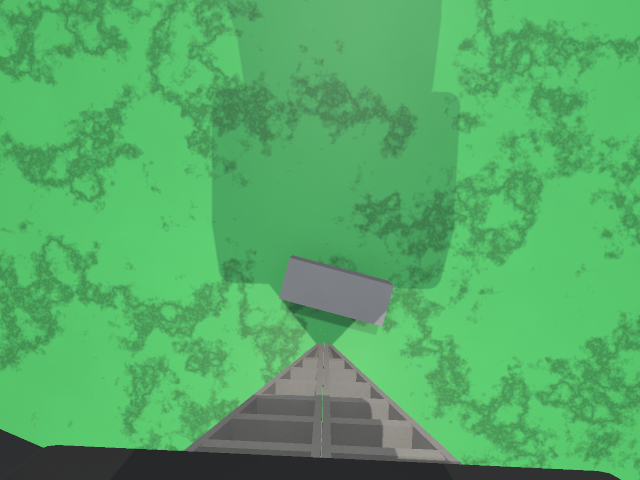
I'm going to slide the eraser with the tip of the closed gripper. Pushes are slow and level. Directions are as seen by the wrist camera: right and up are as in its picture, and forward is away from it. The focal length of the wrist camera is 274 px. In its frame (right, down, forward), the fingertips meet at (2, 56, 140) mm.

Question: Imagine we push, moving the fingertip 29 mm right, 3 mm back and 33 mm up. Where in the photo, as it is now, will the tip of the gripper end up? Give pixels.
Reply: (382, 285)

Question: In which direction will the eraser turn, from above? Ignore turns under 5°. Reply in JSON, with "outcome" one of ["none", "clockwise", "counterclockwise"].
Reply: {"outcome": "counterclockwise"}
